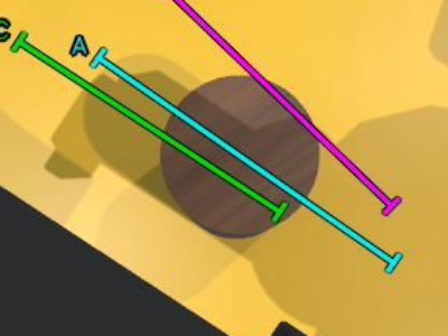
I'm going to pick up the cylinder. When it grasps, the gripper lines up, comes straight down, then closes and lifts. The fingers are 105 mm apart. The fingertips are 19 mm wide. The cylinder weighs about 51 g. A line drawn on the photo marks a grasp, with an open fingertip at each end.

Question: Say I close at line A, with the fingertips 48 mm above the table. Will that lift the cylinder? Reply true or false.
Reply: true
